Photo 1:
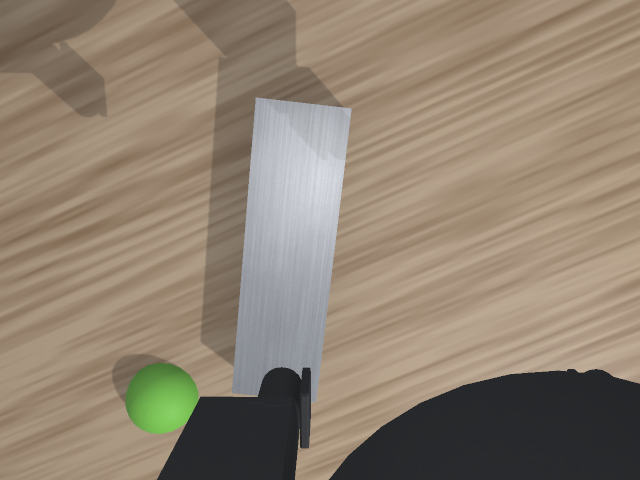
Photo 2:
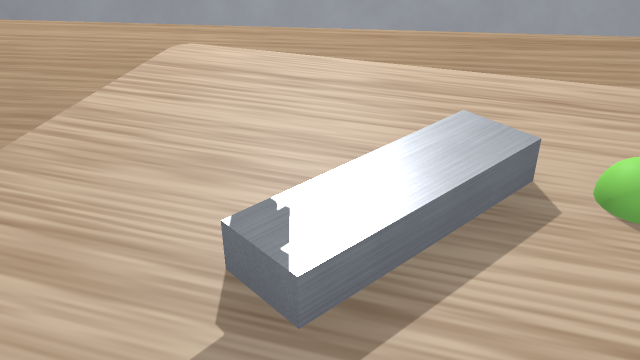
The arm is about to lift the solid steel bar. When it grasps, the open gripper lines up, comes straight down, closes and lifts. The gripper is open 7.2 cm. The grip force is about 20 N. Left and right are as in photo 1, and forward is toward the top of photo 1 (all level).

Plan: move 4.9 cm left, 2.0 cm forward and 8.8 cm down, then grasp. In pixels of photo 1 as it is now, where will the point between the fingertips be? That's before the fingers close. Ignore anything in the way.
(288, 255)

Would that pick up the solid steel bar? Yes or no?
Yes
